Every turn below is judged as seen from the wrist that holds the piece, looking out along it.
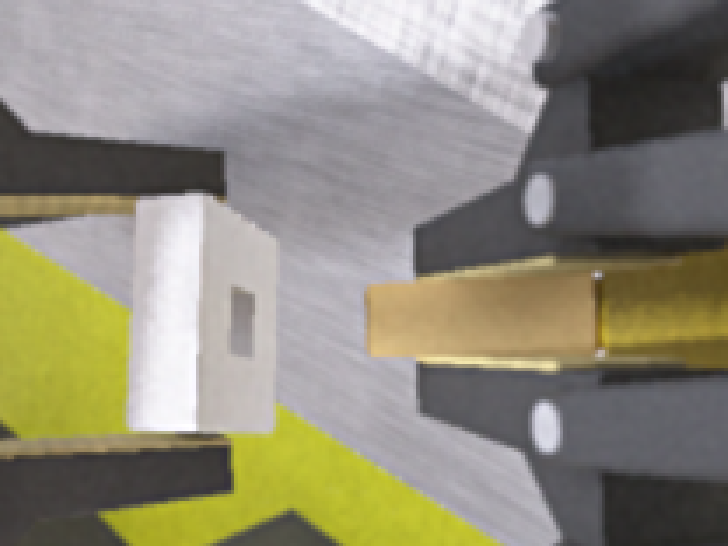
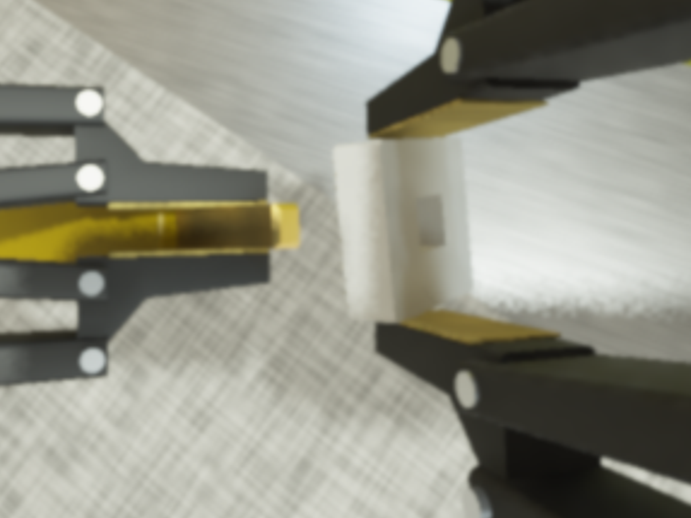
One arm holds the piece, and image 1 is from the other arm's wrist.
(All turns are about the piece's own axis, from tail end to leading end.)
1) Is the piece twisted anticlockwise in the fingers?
yes
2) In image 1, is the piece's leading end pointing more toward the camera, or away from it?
toward
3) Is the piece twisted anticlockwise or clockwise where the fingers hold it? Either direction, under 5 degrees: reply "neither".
anticlockwise
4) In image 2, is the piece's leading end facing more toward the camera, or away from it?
away
